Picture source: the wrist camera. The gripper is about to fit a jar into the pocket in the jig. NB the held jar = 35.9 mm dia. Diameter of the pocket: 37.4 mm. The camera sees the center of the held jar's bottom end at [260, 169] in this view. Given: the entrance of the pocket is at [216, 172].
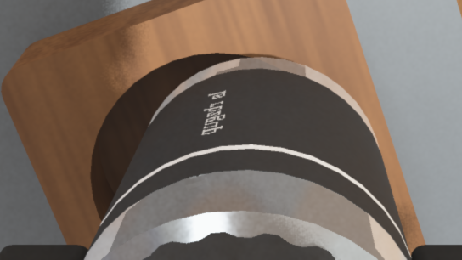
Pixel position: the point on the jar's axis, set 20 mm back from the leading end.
[255, 231]

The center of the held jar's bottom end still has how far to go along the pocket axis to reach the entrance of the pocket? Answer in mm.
2.5 mm

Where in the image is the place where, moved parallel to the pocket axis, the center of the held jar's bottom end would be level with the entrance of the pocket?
[258, 163]

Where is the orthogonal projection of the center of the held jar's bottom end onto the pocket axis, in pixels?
[217, 178]

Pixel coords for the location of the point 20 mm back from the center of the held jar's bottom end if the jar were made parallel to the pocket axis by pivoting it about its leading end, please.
[278, 225]

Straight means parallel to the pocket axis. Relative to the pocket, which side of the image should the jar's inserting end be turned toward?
Left

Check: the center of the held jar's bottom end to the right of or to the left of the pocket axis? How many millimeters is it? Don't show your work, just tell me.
Right, 6.7 mm

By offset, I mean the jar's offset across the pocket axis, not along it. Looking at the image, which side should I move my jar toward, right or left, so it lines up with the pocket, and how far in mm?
Left, 6.7 mm

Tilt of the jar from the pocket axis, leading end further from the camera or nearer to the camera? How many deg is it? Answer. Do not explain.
0°
